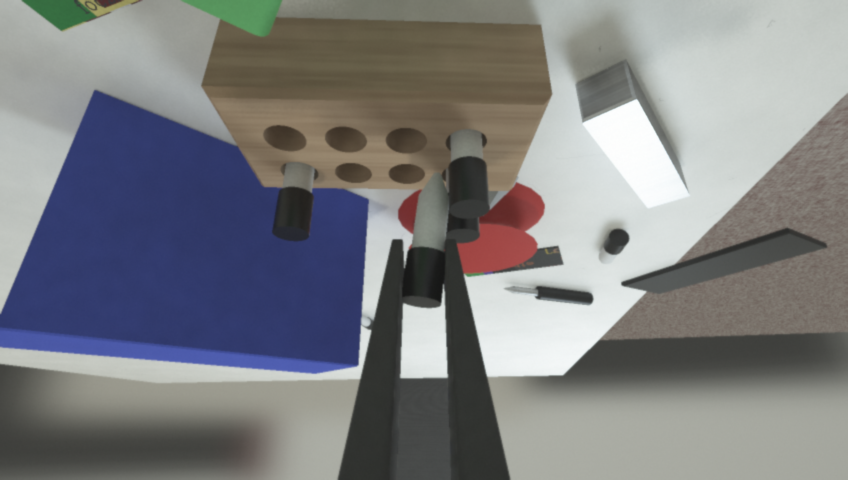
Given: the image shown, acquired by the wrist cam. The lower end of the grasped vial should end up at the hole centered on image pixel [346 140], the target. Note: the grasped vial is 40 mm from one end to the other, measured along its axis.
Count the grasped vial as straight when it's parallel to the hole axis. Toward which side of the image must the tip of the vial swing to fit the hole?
Left

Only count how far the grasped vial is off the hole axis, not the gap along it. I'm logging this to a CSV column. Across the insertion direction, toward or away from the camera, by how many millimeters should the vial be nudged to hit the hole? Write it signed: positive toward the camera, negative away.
5

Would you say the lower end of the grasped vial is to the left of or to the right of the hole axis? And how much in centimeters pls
right, 2.8 cm

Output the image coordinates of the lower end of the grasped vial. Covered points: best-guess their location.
[437, 174]

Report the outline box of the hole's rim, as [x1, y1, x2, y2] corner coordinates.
[324, 126, 366, 152]

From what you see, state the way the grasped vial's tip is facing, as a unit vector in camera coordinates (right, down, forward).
[0.12, -0.91, 0.40]

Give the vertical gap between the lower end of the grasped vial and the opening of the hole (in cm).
0.7 cm

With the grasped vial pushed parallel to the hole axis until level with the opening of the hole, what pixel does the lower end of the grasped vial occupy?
[437, 154]

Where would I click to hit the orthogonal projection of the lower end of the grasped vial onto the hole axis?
[344, 160]
